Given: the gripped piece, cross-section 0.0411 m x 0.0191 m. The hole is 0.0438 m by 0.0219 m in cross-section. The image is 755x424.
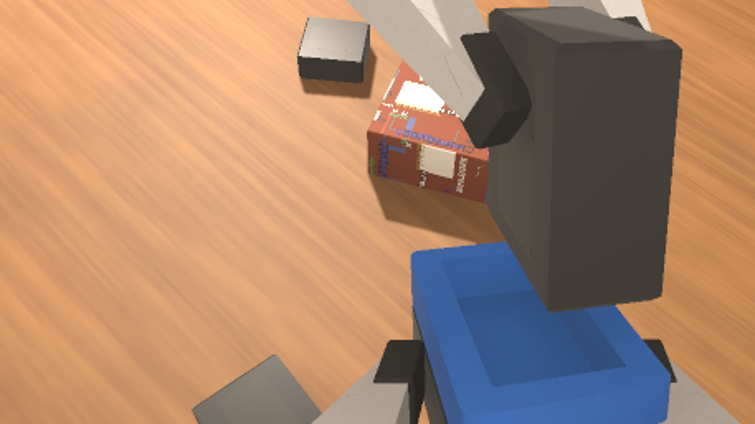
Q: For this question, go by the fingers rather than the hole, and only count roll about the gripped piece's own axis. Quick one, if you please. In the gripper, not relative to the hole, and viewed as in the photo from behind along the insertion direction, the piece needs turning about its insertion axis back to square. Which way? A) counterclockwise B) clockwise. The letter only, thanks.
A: A
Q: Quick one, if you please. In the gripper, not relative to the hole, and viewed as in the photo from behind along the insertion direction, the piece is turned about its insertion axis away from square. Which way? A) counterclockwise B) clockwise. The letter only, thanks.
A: B
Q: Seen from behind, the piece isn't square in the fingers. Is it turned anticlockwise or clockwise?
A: clockwise
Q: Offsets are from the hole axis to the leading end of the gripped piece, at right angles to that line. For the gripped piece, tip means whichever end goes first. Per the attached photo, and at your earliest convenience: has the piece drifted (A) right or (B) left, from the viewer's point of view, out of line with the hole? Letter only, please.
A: A
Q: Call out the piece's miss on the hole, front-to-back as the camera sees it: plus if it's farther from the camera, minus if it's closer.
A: +4 mm
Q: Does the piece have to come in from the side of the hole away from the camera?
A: Yes
